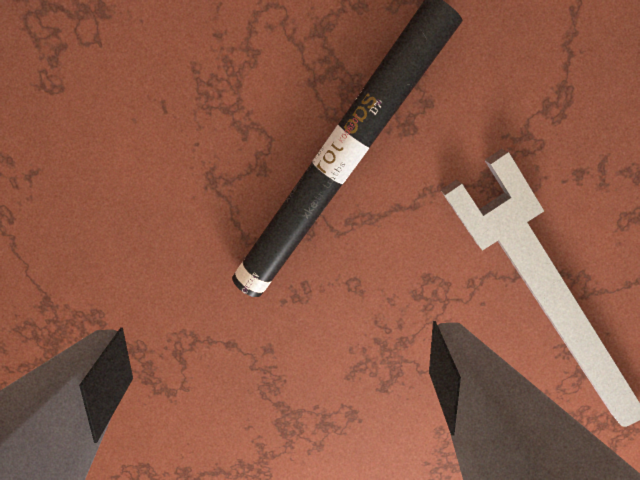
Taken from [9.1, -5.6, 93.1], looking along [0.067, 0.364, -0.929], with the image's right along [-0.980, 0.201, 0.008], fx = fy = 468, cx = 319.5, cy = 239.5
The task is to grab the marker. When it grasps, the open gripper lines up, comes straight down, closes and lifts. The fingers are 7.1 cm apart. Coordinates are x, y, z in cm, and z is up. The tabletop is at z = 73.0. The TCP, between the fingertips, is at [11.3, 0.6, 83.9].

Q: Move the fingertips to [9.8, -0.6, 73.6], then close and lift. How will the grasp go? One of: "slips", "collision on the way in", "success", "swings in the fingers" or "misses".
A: success

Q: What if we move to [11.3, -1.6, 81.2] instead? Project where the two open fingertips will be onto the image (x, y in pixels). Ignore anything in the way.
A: [137, 229] and [399, 224]

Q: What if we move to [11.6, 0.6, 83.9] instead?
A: [115, 355] and [417, 349]

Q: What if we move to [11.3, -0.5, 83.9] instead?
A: [112, 314] and [426, 307]

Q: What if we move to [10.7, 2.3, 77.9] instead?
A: [220, 292] and [415, 288]

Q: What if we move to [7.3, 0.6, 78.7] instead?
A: [301, 240] and [516, 235]
